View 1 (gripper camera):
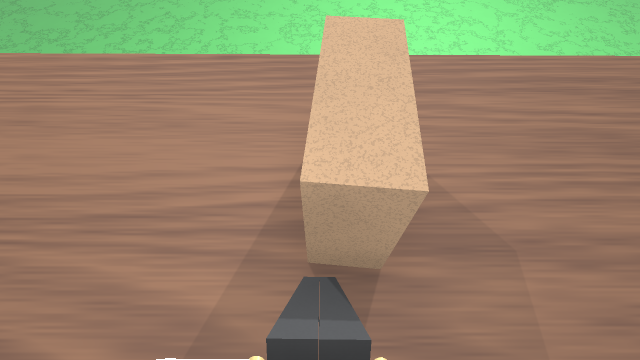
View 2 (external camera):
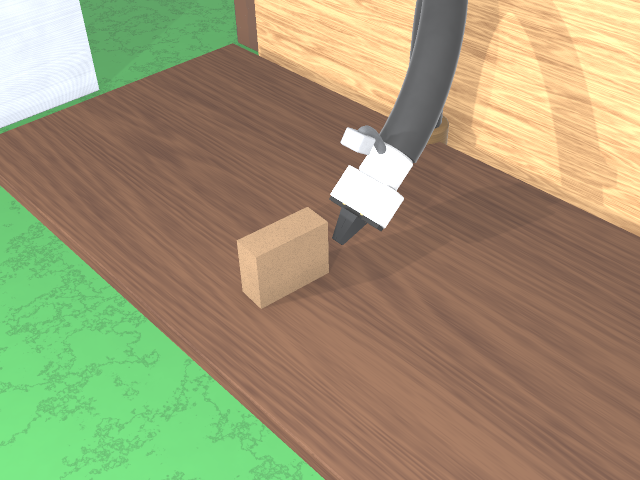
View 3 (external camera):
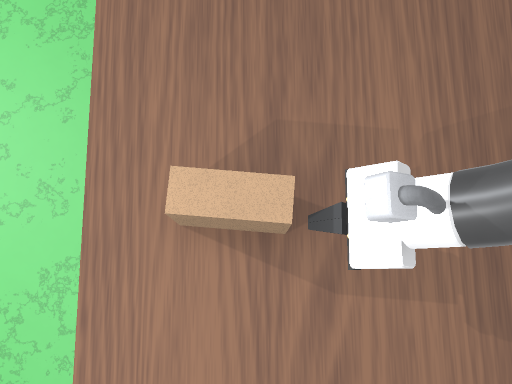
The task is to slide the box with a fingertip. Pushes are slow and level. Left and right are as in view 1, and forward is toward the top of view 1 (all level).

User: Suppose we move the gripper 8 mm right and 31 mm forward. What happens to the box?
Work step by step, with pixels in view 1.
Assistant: The push goes from (319, 287) to (335, 224).
In view 1, it goes mostly up.
The center of mass is at (354, 145). Projected to the push's height, it's at (352, 153).
The push's line passes through the center of mass.
Pushing up, through the center of mass, slides it with almost no turn.
Answer: It slides along with almost no turn.
